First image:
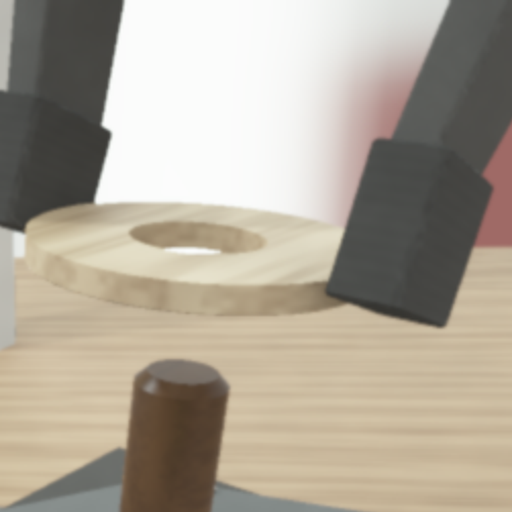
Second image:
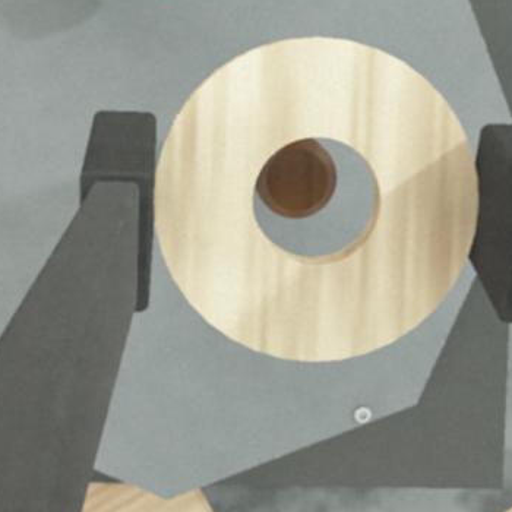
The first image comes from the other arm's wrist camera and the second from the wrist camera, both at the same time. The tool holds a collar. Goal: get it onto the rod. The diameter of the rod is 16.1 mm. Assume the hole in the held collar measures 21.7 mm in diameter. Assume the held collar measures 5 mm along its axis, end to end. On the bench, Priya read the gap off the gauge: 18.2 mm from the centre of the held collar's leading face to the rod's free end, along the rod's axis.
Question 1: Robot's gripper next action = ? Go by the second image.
It's lined up and straight, so guide it straight on.
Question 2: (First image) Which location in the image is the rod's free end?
x=183, y=371
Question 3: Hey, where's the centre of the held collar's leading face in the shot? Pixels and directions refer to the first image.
x=193, y=265
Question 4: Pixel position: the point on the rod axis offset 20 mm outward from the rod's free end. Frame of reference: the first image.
x=198, y=253
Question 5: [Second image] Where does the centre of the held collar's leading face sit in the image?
x=312, y=195
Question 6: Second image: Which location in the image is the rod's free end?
x=297, y=179
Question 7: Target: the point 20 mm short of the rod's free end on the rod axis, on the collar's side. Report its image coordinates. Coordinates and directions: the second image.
x=313, y=202
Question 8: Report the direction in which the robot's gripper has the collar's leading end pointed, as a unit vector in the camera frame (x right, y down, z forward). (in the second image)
[-0.02, -0.04, 1.00]
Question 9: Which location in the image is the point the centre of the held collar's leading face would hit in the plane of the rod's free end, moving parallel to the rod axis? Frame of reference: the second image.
x=297, y=175
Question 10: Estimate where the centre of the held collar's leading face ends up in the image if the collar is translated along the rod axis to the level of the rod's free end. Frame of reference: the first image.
x=180, y=372
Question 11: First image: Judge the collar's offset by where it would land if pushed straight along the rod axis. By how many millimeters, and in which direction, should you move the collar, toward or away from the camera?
1 mm away from the camera
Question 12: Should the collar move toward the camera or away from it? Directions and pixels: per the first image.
away
